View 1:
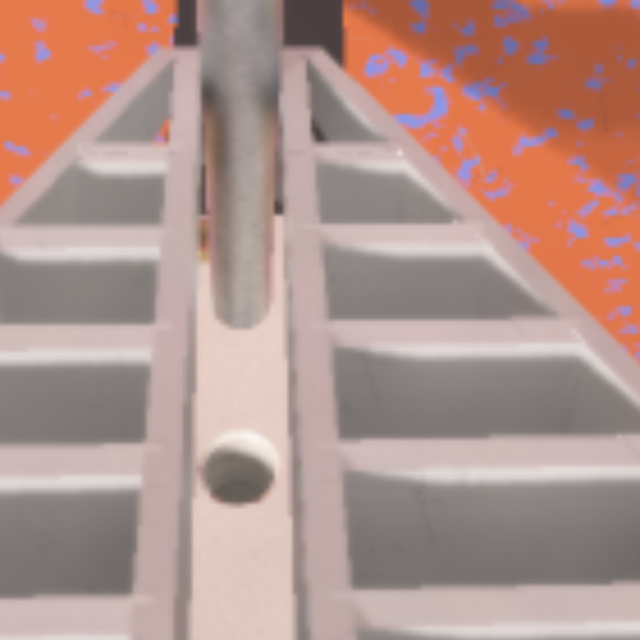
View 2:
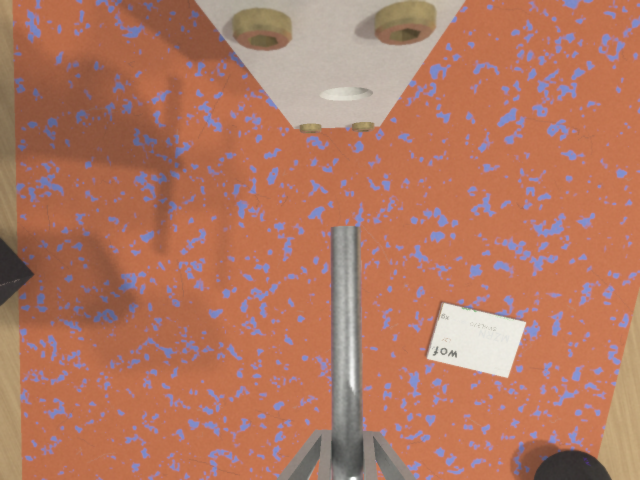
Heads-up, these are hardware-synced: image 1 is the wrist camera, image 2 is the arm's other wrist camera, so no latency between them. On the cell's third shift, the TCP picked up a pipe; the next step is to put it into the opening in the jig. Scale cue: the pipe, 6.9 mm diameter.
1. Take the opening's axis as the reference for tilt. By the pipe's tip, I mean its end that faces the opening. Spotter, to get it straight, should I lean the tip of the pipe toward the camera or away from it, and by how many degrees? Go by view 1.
Toward the camera, 12°

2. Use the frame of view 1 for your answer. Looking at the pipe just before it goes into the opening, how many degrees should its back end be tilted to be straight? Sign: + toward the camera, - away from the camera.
-12°

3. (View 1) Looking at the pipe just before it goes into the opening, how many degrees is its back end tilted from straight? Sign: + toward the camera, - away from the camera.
+12°

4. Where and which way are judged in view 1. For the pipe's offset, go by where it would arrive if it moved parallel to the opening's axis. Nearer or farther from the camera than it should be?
farther

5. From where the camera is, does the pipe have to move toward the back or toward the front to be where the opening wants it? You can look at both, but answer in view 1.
front
